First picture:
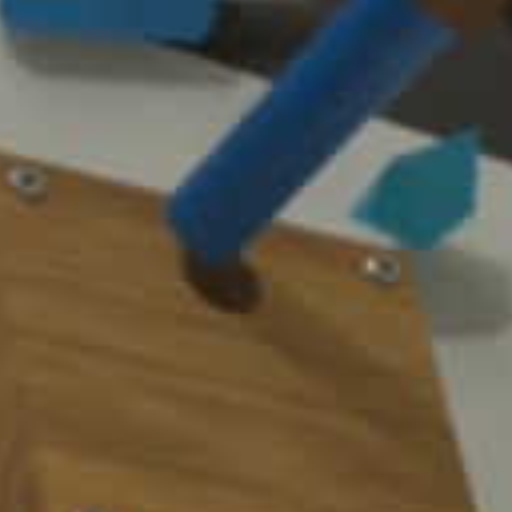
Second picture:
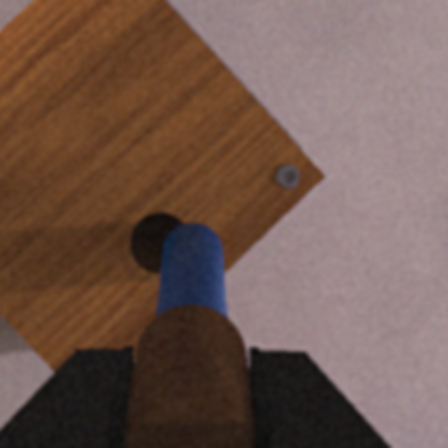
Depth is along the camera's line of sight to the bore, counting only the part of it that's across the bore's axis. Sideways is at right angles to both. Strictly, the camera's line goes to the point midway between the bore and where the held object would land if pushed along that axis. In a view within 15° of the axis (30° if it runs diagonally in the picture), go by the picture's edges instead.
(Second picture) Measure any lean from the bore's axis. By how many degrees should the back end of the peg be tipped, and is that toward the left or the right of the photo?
6°, toward the right.
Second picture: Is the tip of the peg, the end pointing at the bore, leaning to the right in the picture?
Yes
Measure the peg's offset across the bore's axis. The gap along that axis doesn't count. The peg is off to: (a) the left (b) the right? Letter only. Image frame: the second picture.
b
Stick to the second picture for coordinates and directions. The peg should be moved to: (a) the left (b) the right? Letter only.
a
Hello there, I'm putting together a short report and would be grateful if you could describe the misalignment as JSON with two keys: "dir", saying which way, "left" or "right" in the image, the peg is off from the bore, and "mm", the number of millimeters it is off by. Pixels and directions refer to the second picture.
{"dir": "right", "mm": 5.7}
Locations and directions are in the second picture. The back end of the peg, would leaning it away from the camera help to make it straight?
No
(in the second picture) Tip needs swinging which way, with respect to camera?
Away from the camera.
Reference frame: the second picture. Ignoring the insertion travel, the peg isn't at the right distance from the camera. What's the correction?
Bring it closer to the camera.
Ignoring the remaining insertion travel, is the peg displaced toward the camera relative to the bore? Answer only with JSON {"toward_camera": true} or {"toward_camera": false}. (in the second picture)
{"toward_camera": false}
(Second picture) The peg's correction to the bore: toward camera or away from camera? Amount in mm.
Toward camera, 2.8 mm.
